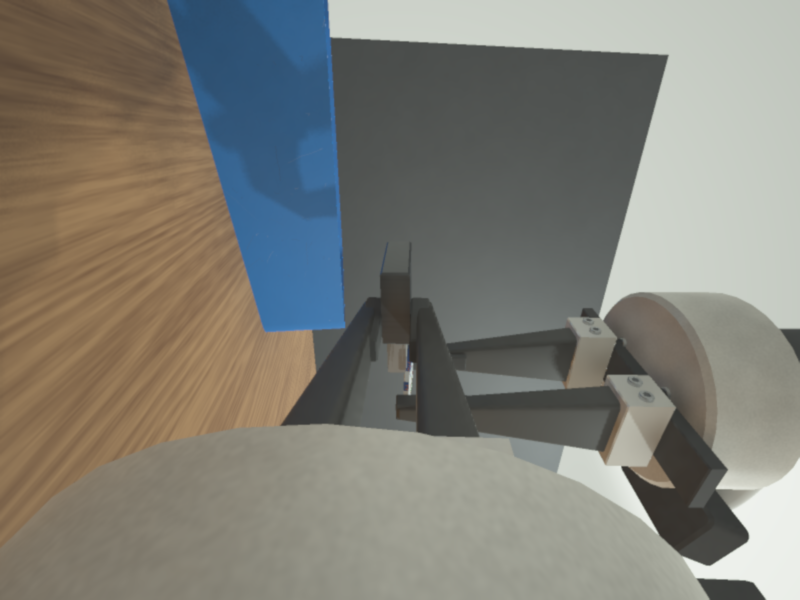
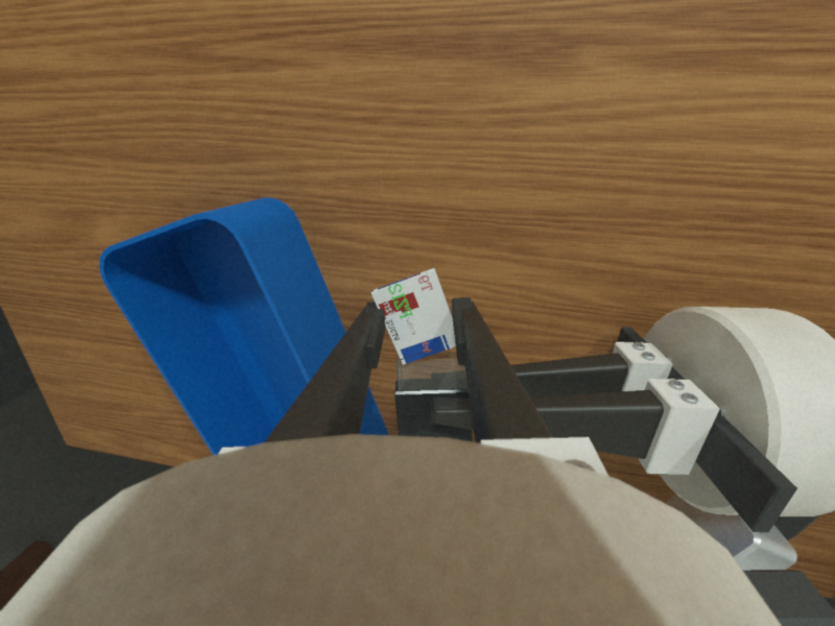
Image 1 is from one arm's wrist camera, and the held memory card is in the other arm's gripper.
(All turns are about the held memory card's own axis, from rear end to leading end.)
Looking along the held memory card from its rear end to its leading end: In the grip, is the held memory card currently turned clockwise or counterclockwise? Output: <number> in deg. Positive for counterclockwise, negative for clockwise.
5
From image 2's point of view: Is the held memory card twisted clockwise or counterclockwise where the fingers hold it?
counterclockwise
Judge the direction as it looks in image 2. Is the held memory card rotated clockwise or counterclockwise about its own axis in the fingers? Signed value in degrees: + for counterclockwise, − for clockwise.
5
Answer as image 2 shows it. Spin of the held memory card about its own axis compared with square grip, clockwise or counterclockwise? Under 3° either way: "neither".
counterclockwise
